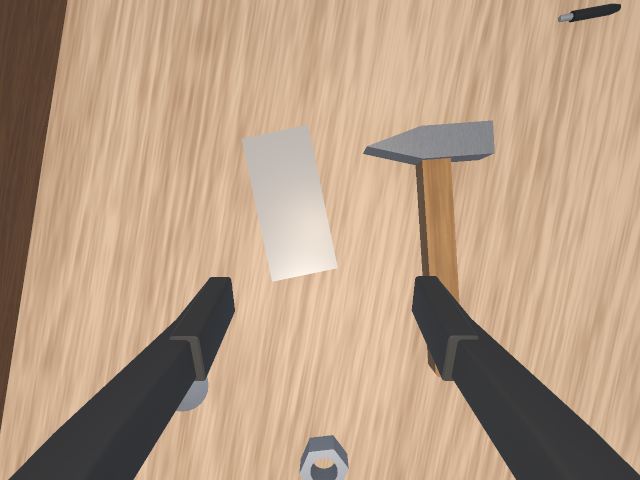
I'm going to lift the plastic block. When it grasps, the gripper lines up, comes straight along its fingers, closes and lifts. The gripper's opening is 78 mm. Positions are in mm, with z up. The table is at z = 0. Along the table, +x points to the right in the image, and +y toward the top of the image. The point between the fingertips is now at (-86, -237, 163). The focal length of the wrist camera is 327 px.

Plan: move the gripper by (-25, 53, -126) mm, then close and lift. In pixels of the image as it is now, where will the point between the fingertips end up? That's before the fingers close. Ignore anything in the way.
(292, 199)

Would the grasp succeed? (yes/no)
yes
